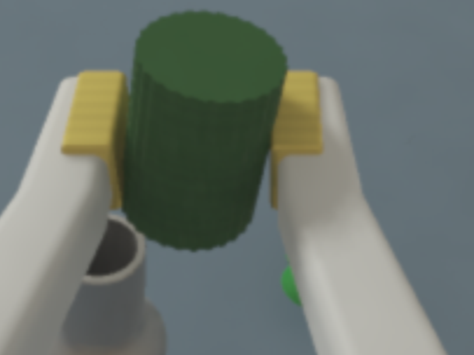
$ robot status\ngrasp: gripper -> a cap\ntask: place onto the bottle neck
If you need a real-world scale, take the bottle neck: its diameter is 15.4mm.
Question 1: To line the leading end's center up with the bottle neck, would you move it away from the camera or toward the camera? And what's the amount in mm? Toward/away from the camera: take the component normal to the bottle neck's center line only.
0 mm
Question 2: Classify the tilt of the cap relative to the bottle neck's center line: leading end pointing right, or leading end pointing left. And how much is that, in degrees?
Left, 4 degrees
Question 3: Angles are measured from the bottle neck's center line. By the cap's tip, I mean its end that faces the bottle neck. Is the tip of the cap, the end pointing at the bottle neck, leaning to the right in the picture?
No
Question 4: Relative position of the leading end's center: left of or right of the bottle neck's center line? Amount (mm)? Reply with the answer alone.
Right, 14 mm
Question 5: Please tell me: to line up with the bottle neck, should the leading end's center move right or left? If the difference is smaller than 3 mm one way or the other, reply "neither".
Left
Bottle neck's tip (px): (99, 246)
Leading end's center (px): (187, 200)
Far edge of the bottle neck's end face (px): (102, 212)
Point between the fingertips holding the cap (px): (200, 102)
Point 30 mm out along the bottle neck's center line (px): (96, 108)
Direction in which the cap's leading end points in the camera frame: [-0.17, 0.76, 0.62]
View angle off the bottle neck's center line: 41 degrees
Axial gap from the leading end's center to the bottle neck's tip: 11 mm
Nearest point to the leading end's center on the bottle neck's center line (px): (98, 201)
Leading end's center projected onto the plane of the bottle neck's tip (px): (184, 245)
